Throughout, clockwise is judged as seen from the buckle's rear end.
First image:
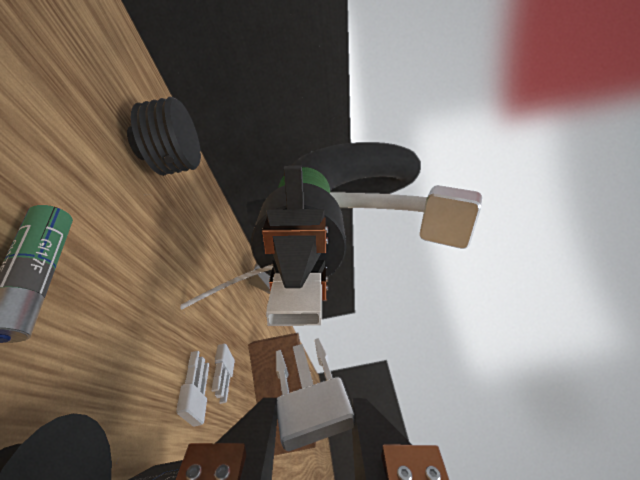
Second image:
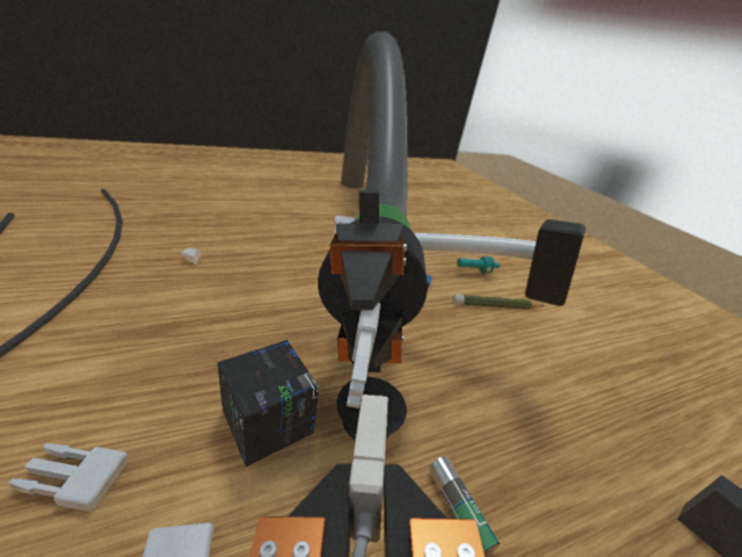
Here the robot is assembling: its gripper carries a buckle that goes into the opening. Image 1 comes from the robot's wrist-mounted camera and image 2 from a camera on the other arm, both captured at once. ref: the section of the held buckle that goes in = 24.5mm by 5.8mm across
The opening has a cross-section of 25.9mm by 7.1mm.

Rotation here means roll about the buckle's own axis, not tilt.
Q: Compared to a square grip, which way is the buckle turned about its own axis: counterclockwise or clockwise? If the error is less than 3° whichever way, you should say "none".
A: Counterclockwise
